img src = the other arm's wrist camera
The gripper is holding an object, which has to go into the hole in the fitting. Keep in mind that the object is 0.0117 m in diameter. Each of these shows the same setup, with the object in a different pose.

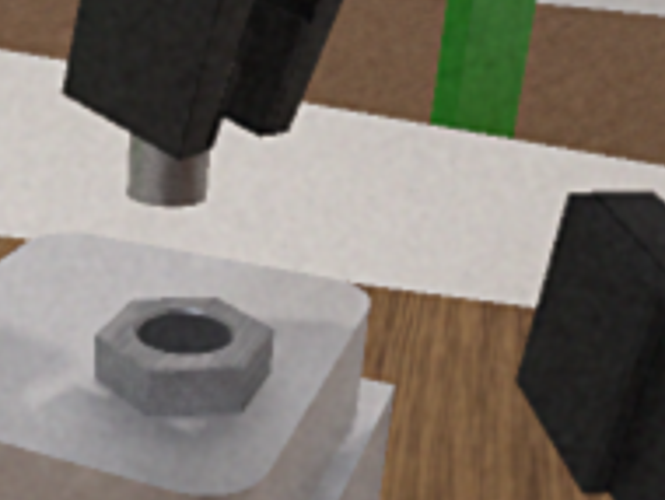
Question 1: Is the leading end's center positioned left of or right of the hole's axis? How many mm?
left, 3.4 mm

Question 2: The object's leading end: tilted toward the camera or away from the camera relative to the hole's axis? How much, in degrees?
toward, 3.6 degrees

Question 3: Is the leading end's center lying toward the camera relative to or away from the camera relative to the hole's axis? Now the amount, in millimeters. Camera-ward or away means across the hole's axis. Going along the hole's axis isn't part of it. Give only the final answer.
away, 2.0 mm

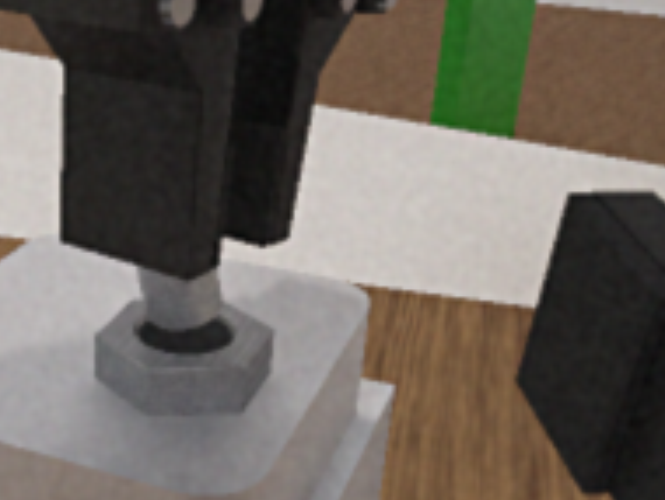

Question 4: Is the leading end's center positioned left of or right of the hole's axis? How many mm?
left, 0.3 mm

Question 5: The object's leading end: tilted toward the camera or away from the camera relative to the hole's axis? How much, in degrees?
away, 12.7 degrees

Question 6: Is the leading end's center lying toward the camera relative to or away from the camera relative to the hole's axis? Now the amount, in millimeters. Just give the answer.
toward, 0.7 mm

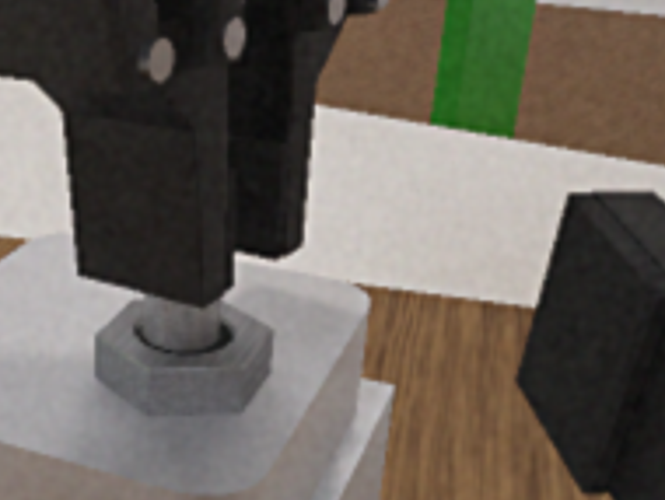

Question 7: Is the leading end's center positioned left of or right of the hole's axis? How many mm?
left, 0.7 mm

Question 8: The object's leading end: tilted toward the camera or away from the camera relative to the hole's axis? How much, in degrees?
away, 2.2 degrees

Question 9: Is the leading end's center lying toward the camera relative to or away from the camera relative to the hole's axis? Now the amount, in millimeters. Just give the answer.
toward, 1.5 mm

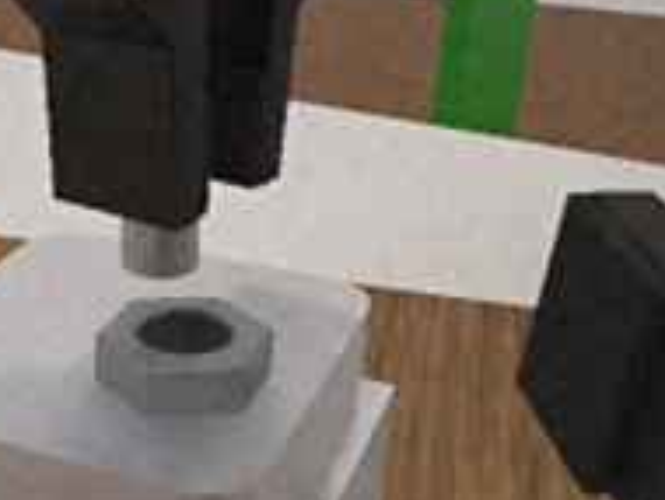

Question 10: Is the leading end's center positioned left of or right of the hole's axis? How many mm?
left, 4.1 mm

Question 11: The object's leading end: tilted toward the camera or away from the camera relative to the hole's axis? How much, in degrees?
0.0 degrees

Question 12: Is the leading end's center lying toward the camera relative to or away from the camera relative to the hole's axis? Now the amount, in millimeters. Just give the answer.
away, 2.3 mm
